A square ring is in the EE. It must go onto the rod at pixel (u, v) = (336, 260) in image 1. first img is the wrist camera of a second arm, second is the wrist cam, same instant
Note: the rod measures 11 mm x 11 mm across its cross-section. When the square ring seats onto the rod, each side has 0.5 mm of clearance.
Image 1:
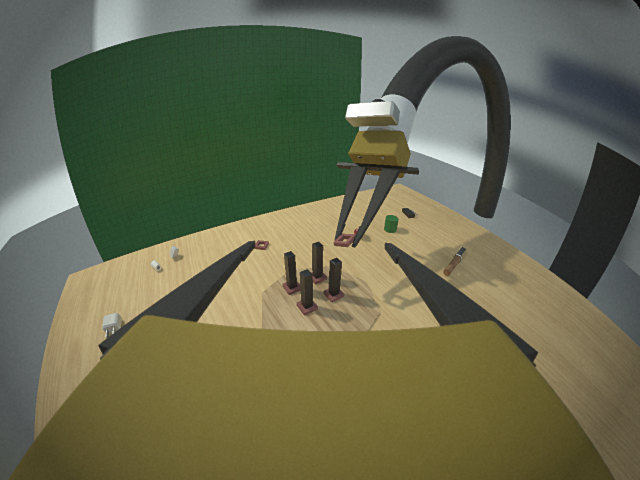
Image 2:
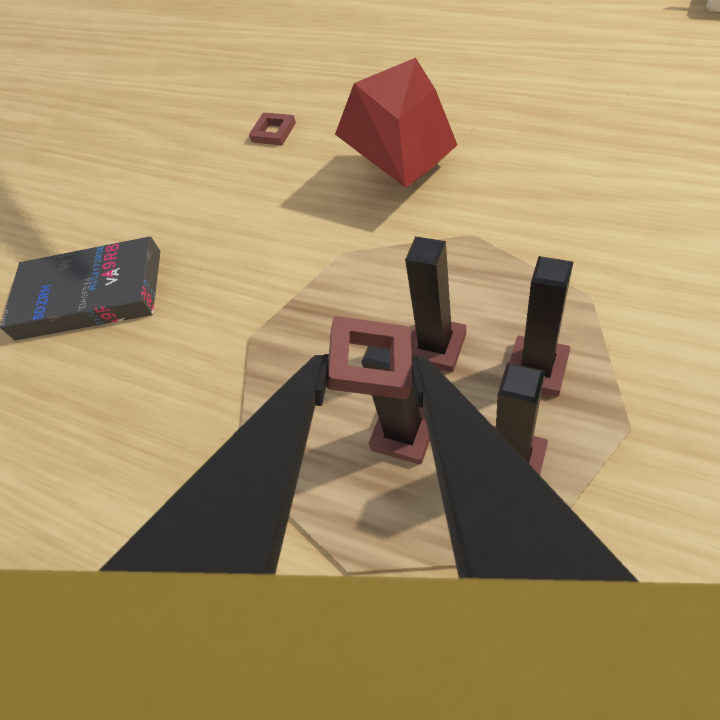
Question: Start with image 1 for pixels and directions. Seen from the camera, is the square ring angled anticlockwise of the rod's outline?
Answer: Yes
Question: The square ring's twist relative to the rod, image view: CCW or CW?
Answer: CCW
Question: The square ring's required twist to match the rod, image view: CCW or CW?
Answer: CW
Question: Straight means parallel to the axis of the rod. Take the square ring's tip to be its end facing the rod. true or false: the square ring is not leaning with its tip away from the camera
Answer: true
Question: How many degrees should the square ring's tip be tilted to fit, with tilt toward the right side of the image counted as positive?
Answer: -20.6°
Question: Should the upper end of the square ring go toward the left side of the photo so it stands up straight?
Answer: No
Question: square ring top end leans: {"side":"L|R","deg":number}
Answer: {"side":"L","deg":20.6}
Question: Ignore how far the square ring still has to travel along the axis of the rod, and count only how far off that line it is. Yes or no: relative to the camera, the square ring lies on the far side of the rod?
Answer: Yes
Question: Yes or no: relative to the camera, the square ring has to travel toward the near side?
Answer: Yes
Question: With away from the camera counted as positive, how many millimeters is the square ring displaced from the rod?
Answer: 13.3 mm
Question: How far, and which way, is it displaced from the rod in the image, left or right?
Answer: 10.0 mm right
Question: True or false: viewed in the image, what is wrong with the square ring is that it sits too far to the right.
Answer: True
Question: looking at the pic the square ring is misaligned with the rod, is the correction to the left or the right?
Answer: to the left
